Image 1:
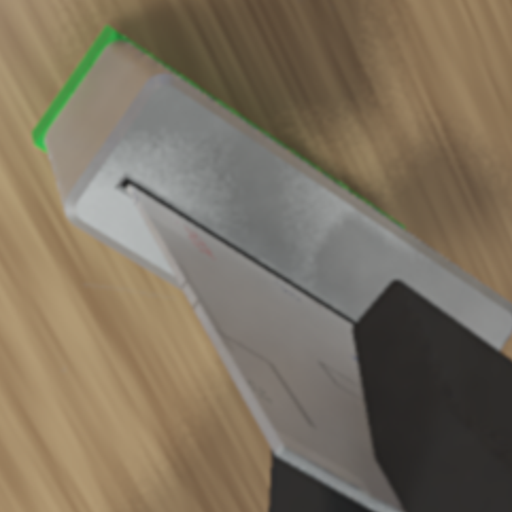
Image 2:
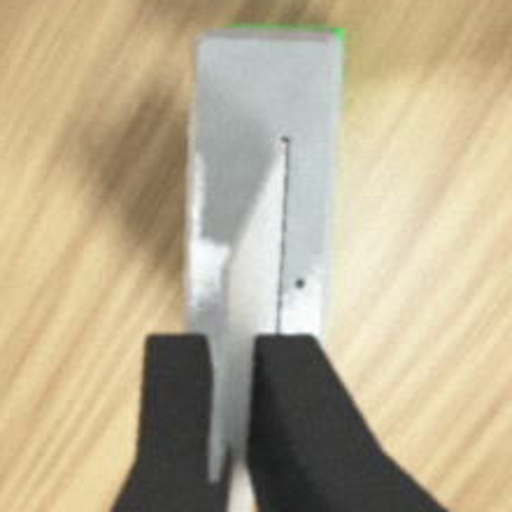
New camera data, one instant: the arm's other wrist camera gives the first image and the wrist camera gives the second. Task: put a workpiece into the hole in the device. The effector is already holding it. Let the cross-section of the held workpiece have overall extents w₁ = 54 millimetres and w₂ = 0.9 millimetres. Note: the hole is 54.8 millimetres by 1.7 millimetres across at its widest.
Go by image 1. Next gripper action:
It's lined up and straight, so guide it straight in.
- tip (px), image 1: (267, 274)
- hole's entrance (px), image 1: (263, 270)
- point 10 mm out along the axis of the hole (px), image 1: (280, 289)
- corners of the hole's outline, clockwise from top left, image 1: (130, 179), (390, 344), (385, 352), (124, 188)
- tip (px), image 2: (276, 286)
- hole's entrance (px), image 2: (277, 282)
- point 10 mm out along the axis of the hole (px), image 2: (273, 297)
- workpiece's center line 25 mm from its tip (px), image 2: (264, 330)
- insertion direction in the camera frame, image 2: [0.22, -0.12, 0.97]
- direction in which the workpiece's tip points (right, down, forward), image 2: [0.22, -0.12, 0.97]
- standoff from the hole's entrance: 3 mm
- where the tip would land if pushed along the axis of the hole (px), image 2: (277, 282)
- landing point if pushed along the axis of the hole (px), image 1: (263, 269)
